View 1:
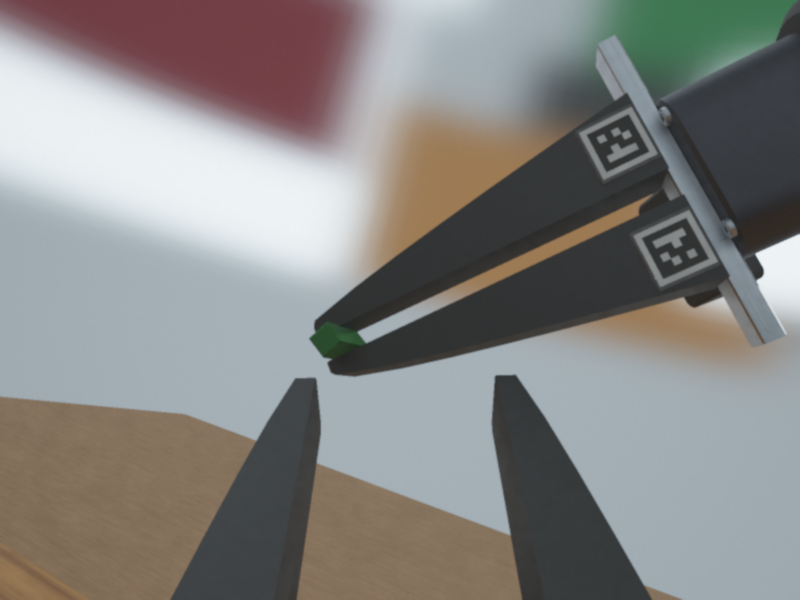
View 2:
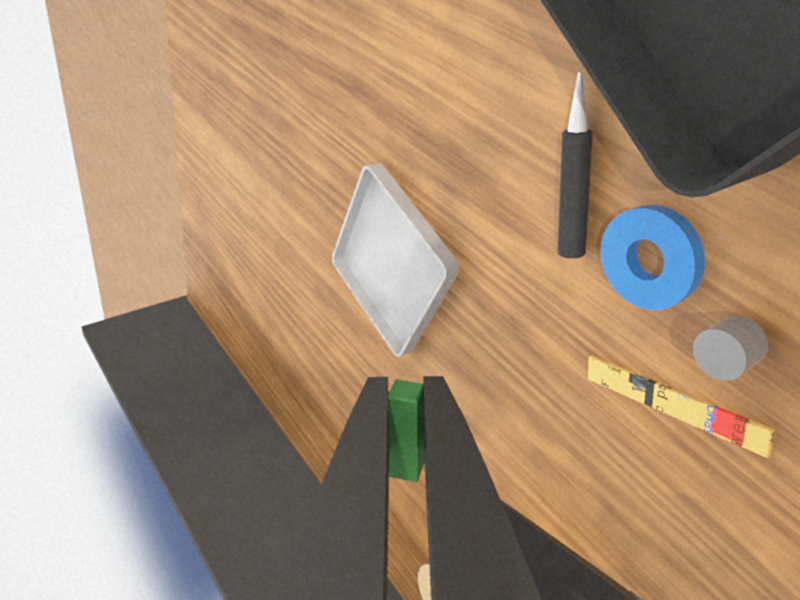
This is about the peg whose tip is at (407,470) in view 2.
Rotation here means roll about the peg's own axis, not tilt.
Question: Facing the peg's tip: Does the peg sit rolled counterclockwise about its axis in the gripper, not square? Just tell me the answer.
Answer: yes
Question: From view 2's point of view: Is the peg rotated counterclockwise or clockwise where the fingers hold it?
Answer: clockwise
